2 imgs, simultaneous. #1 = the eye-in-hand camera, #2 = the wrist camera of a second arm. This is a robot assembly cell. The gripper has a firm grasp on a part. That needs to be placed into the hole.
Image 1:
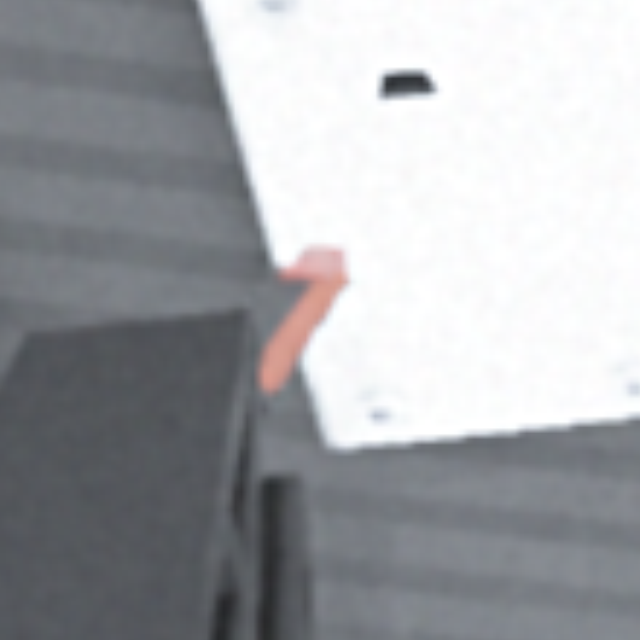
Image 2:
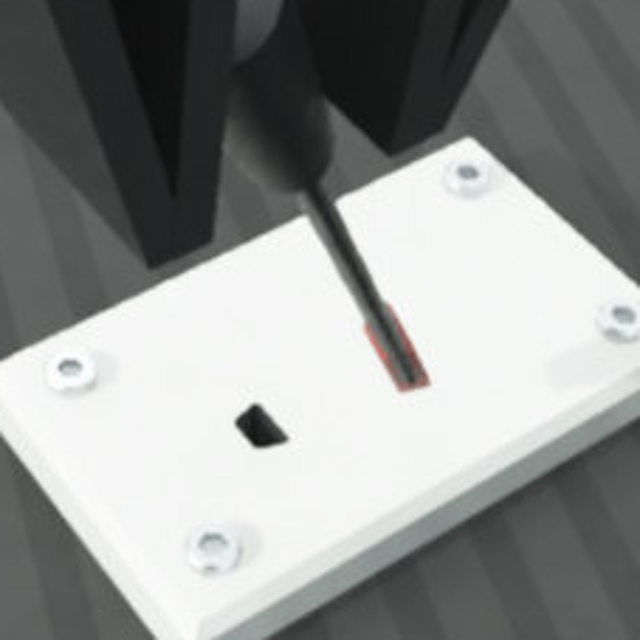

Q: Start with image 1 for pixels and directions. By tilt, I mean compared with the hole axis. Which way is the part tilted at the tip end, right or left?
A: Right
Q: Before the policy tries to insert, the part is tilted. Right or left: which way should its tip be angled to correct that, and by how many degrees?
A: Left, 10 degrees
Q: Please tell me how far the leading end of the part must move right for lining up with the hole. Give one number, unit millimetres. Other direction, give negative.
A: 5.1
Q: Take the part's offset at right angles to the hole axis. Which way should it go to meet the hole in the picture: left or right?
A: Right
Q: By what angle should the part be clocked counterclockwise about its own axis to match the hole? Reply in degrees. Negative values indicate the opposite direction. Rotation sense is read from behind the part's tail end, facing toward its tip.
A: 12
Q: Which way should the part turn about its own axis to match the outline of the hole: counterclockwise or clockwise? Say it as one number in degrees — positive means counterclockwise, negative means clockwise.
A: 12
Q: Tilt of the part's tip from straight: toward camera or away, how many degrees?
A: Away, 26°
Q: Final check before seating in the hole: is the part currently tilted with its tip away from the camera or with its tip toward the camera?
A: It is tilted with its tip 26° away from the camera.
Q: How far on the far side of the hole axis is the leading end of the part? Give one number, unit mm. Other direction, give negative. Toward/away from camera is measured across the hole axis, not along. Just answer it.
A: 9.0
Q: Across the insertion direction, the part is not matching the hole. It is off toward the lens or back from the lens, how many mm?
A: Back from the lens, 9.0 mm.
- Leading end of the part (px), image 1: (325, 258)
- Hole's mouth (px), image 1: (406, 84)
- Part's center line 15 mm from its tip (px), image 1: (279, 322)
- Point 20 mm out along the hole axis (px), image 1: (397, 275)
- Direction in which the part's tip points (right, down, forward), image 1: [0.13, -0.19, 0.97]
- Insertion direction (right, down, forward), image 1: [-0.01, -0.62, 0.79]
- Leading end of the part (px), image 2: (405, 370)
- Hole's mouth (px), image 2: (259, 428)
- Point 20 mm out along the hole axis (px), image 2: (280, 249)
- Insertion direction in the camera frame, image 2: [-0.03, 0.54, 0.84]
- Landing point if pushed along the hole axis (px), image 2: (387, 445)
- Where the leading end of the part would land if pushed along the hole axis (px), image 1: (331, 172)
